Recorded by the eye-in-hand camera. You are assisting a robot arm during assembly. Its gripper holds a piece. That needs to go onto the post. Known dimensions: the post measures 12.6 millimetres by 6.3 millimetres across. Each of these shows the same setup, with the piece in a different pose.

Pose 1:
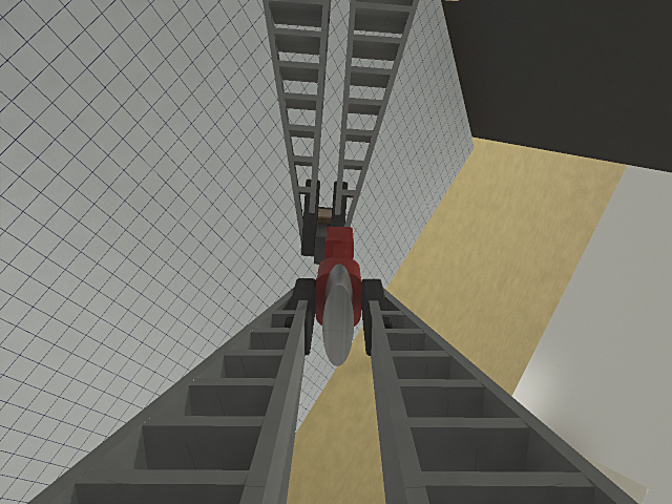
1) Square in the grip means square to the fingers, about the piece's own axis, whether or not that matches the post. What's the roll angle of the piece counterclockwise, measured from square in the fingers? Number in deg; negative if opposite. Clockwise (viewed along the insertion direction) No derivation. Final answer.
-1

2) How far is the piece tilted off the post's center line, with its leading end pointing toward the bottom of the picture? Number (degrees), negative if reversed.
0

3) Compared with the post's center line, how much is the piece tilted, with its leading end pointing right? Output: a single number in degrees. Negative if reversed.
0

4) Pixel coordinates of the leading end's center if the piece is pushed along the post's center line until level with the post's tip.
(339, 245)

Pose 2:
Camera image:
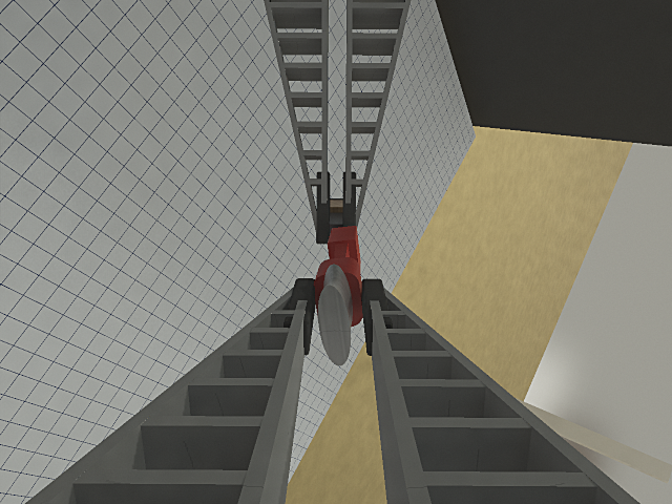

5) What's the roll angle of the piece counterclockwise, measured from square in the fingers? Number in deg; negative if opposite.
7

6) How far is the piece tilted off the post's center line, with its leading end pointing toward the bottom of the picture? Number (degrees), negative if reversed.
0

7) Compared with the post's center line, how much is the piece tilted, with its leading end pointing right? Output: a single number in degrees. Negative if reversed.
3

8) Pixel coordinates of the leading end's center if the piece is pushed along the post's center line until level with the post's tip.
(345, 236)

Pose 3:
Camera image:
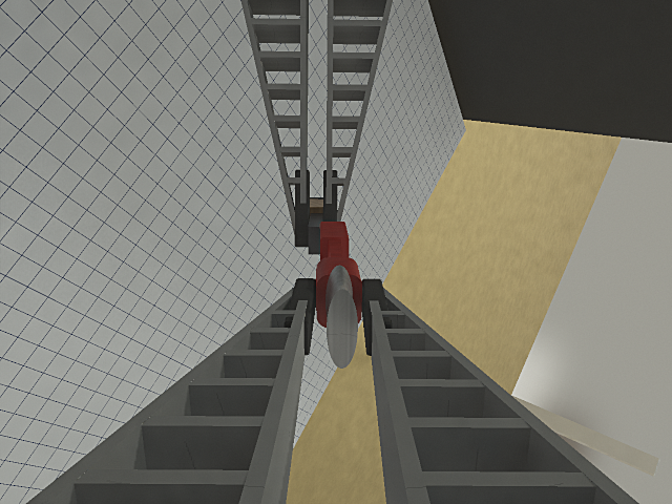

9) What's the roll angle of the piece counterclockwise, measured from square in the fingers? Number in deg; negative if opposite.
0

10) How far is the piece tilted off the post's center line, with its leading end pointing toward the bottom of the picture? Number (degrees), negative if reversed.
-1

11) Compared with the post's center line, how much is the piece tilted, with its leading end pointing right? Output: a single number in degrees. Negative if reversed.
-2

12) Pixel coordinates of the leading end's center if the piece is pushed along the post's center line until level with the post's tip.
(332, 240)

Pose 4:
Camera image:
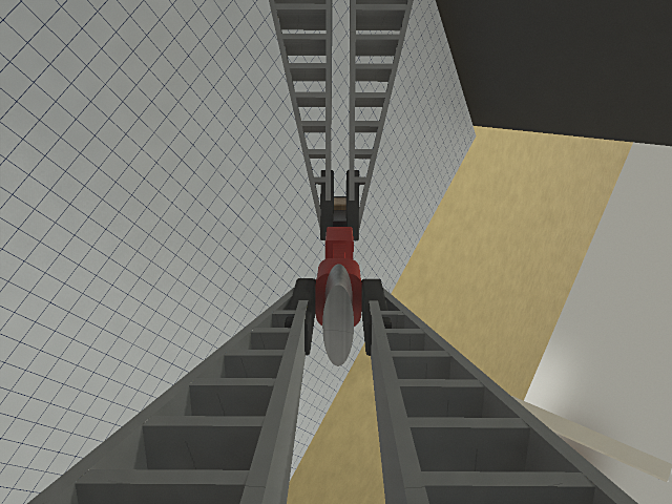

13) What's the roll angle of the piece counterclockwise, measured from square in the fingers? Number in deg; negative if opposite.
0

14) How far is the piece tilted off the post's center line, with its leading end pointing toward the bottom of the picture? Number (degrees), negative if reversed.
0

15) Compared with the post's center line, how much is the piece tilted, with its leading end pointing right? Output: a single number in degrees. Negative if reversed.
0

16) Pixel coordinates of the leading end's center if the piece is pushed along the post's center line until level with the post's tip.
(339, 234)

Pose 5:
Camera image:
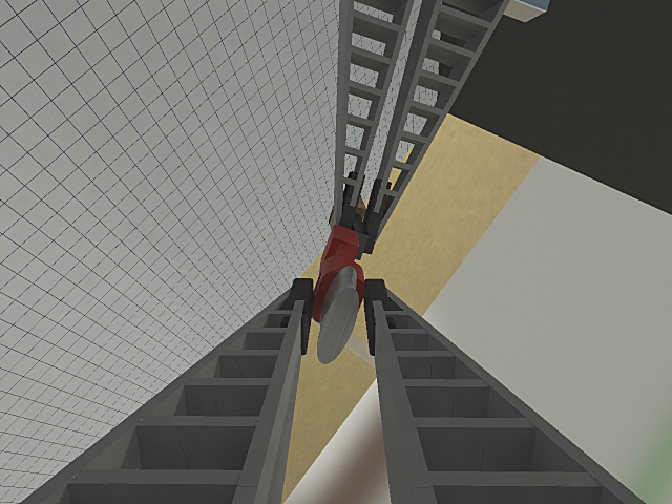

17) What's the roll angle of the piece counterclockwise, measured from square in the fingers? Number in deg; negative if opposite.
-20

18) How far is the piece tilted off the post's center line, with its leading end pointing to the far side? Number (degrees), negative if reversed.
10

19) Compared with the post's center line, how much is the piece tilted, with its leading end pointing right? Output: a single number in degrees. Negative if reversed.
4

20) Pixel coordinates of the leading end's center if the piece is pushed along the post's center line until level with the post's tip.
(337, 241)

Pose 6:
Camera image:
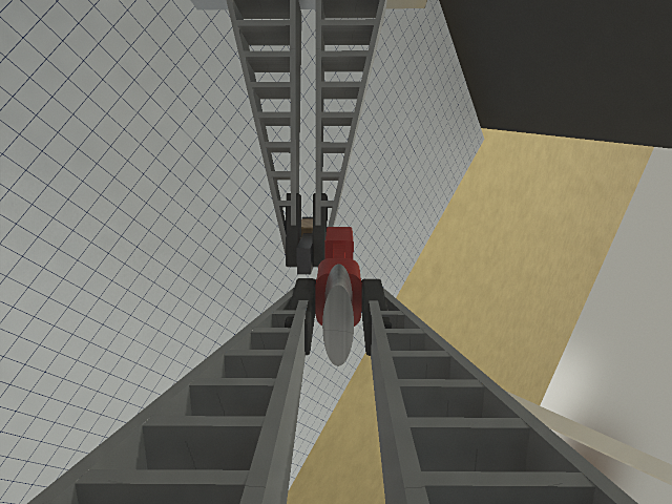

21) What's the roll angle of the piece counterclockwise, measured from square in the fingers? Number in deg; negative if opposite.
0

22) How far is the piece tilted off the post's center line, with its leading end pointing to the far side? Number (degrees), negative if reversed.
1

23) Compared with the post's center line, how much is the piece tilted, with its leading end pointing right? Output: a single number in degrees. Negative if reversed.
-2

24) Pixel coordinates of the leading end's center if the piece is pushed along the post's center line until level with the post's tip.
(340, 241)

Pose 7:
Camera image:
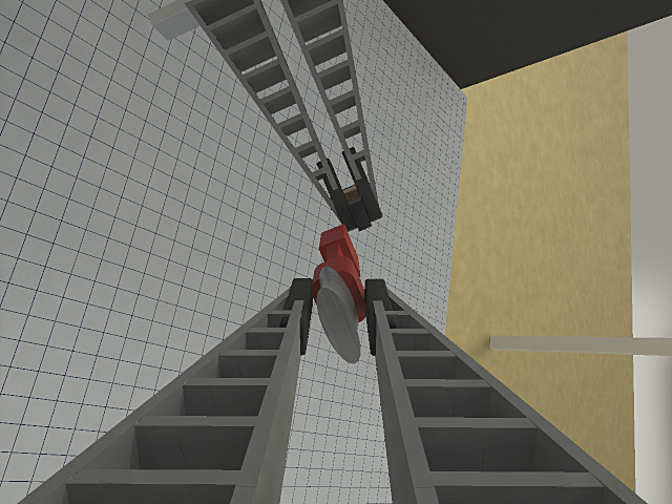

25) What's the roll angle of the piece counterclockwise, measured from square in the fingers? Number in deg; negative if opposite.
22

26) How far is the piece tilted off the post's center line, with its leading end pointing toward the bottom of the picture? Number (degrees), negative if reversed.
-3

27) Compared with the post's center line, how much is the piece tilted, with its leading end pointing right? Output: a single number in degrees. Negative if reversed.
0

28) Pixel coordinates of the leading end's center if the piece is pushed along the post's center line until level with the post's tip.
(339, 242)

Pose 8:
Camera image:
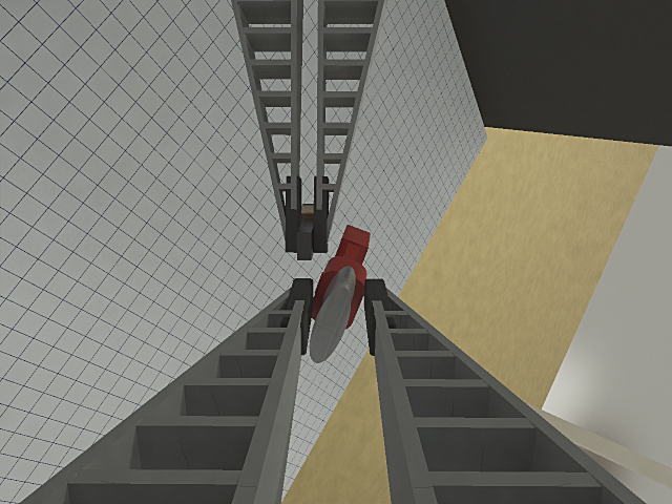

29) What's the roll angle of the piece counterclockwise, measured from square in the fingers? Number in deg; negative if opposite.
-20

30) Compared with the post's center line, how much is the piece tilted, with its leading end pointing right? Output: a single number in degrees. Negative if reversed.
3

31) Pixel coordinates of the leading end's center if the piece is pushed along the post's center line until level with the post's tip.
(352, 246)
